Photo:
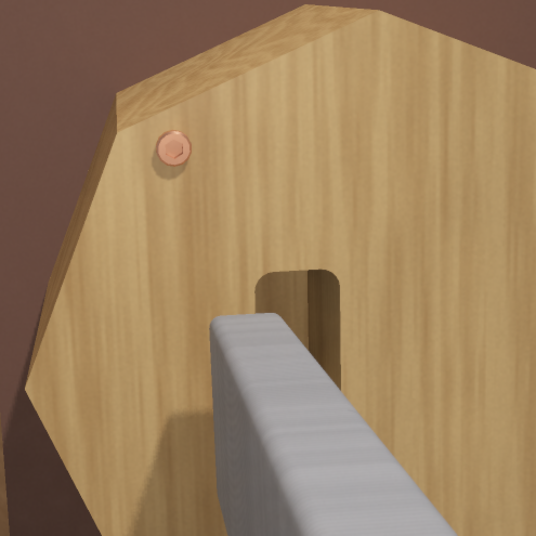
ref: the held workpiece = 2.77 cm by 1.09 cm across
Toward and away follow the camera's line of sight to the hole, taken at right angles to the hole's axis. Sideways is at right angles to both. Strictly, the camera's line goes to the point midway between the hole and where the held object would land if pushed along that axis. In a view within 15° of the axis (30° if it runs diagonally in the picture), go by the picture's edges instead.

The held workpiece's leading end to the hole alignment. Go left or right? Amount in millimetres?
Right, 9.6 mm
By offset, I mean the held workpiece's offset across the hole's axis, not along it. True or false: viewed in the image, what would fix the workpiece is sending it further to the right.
True
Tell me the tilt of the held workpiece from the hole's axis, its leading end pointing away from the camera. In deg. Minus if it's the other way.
7.6
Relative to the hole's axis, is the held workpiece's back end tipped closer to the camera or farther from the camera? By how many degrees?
Closer, 7.6°
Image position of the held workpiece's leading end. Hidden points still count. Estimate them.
(250, 407)
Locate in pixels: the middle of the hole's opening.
(298, 361)
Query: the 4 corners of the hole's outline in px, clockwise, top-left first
(254, 272), (339, 268), (341, 446), (258, 452)
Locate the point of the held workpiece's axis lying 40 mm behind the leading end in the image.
(303, 528)
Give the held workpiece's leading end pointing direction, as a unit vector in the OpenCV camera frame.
[-0.04, -0.03, 1.00]
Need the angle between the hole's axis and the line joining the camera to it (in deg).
25.2°
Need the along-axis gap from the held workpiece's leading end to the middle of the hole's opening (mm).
13.8 mm
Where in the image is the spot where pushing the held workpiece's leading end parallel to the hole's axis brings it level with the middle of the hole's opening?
(237, 369)
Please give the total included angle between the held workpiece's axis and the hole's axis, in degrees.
8.0°
